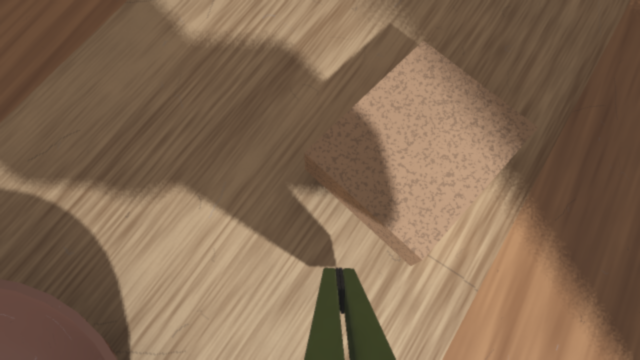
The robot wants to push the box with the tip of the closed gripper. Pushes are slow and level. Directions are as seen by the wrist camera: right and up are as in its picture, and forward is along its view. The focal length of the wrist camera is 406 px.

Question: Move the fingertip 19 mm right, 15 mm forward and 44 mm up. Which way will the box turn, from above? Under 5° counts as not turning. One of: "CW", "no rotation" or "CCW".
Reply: CW

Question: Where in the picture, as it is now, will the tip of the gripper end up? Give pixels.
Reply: (377, 174)
